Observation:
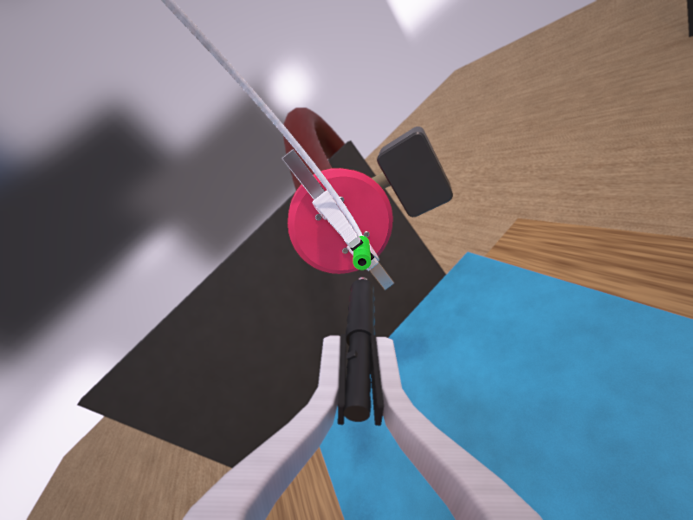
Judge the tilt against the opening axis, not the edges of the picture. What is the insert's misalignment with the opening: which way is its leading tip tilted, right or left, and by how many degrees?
Right, 2 degrees

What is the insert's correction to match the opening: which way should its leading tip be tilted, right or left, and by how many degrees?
Left, 2 degrees

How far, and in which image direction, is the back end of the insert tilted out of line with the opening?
2° to the left

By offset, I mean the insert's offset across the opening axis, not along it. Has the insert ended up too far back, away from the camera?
No

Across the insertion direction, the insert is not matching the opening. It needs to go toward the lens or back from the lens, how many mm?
Back from the lens, 6 mm.

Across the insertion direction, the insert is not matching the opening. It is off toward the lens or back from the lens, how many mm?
Toward the lens, 6 mm.
